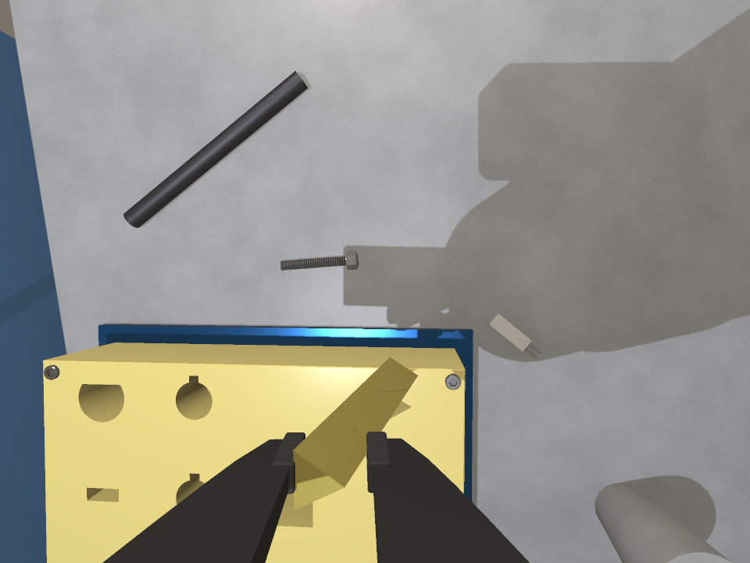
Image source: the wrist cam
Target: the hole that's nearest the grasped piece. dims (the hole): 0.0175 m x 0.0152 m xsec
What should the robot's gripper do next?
Swing the grasped piece's back end 10° right and 2° up in the image, pivoting on its leading end. Move the grasped piece 4.8 mm left and 17.7 mm down in the image. Then push it straight in.

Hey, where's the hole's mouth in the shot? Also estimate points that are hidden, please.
x=389, y=406

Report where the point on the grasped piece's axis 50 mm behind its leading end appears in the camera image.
x=366, y=414

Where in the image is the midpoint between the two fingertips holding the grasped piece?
x=336, y=444

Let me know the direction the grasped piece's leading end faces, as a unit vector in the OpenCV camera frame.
[0.26, -0.06, 0.96]

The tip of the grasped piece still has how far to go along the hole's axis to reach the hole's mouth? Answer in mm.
12.2 mm

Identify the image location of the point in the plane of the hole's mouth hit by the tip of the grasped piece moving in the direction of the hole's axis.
x=400, y=367

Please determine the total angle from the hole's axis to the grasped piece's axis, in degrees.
11°

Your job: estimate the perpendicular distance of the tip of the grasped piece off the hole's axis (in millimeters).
18.4 mm
